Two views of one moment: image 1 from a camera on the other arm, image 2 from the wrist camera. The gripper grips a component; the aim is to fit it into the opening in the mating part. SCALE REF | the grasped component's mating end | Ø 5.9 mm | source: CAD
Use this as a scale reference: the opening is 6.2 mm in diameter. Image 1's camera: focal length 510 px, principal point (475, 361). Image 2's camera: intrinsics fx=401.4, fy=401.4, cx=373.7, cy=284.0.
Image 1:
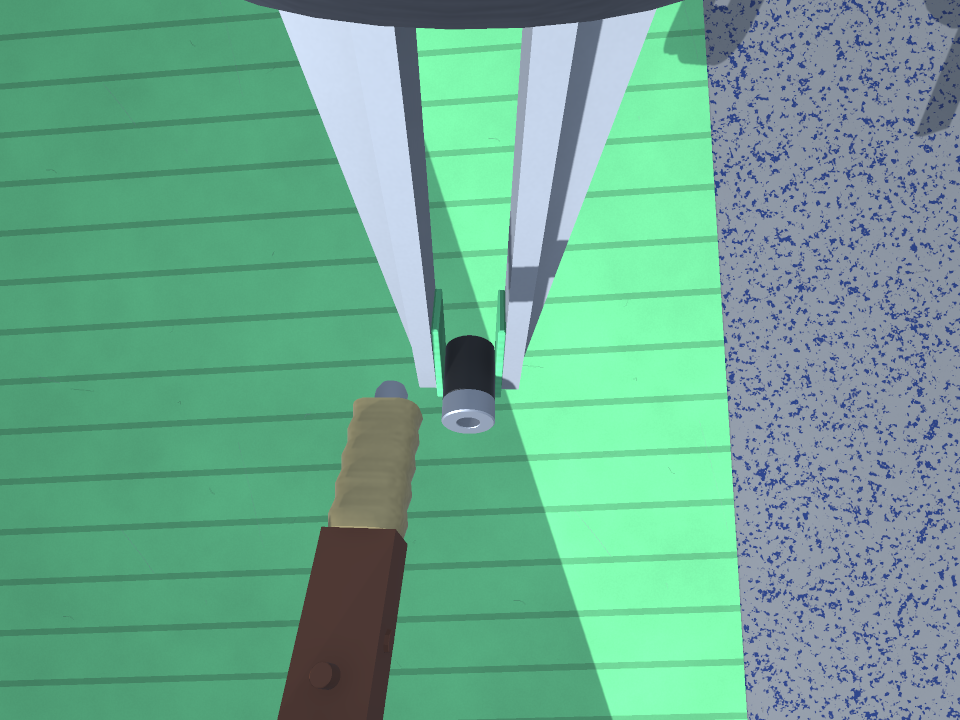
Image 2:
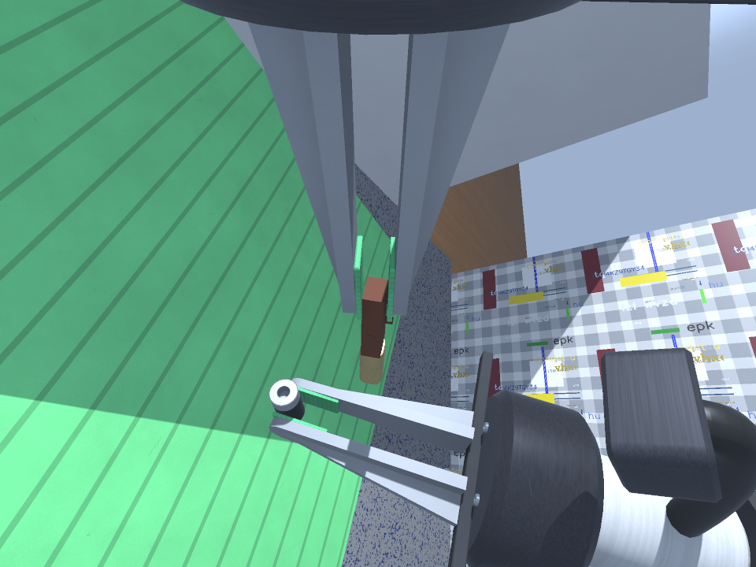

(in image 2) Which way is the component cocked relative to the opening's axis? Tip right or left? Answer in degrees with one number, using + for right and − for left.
-3

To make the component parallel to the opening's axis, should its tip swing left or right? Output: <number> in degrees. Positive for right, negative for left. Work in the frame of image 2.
3

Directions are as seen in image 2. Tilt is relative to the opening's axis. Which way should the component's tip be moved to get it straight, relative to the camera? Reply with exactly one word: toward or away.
away

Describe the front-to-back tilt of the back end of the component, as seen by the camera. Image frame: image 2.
Leaning away from the camera
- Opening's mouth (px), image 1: (468, 422)
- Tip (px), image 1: (393, 386)
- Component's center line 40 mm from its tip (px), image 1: (348, 628)
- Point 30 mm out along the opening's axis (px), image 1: (465, 538)
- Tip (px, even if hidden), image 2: (371, 378)
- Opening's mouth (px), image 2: (283, 392)
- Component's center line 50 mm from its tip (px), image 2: (374, 311)
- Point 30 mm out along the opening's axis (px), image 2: (270, 361)
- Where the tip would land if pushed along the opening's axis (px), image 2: (371, 390)
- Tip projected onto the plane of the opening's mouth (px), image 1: (399, 330)

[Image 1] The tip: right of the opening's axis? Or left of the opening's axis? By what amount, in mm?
Left, 17 mm

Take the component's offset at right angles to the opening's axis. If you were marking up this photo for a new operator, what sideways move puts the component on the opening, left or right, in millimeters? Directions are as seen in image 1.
Right, 17 mm
